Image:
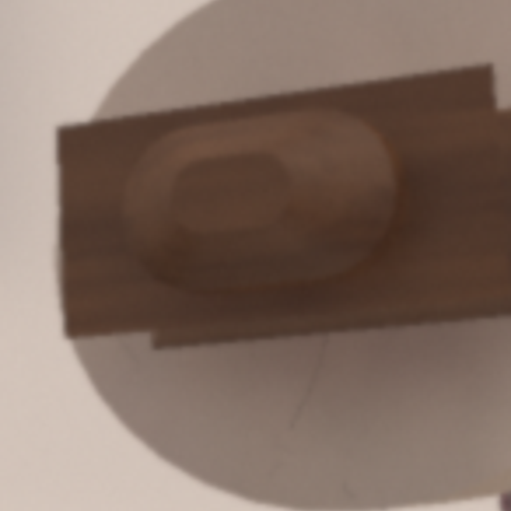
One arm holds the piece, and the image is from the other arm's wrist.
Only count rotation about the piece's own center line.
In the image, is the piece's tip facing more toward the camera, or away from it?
Toward
